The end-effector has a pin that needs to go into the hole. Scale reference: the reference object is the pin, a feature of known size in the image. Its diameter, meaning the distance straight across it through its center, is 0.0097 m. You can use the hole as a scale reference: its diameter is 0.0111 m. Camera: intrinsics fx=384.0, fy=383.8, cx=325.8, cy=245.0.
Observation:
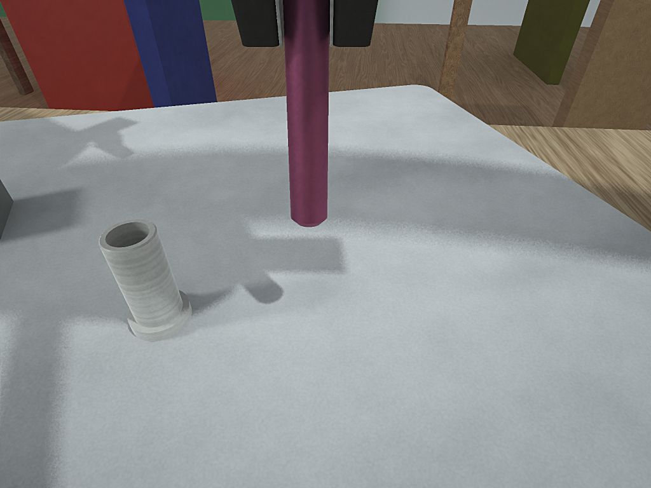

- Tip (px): [309, 222]
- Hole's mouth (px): [127, 234]
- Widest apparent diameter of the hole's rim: 46 px
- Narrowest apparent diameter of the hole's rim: 23 px
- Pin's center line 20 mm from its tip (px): [308, 147]
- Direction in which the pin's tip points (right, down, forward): [-0.01, 0.89, 0.46]
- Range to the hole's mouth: 11.7 cm
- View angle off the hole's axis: 57°
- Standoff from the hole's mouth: 3.0 mm
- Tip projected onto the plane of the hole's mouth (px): [309, 231]

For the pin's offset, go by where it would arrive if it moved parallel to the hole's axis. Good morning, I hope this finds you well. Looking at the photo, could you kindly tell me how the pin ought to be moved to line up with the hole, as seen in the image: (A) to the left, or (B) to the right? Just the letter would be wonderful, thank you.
A

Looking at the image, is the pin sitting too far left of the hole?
No

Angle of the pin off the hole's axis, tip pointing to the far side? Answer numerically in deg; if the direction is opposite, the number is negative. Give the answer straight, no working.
-11

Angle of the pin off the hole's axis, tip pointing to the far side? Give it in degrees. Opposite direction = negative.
-11
